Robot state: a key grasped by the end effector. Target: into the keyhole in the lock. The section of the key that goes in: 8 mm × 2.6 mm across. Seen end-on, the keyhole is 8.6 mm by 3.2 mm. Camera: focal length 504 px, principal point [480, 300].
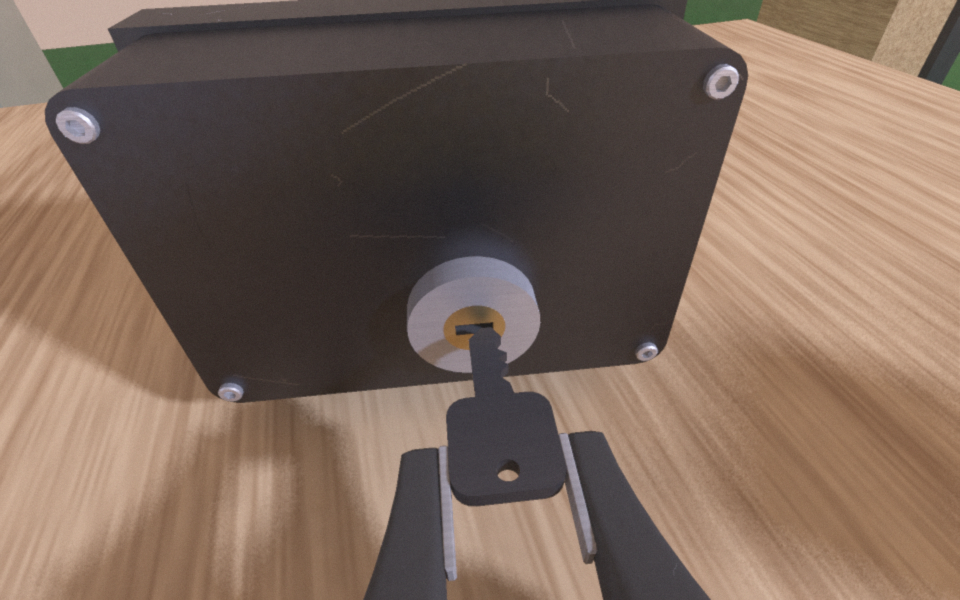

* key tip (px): [485, 331]
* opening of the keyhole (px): [474, 328]
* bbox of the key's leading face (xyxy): [480, 327, 491, 336]
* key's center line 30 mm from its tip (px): [504, 453]
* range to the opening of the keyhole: 11.3 cm
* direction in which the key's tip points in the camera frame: [-0.10, -0.66, 0.74]
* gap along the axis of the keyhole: 2.3 mm
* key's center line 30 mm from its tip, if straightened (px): [504, 453]
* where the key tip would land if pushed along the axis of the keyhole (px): [484, 324]
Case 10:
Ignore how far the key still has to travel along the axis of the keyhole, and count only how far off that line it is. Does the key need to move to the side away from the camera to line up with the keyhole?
Yes
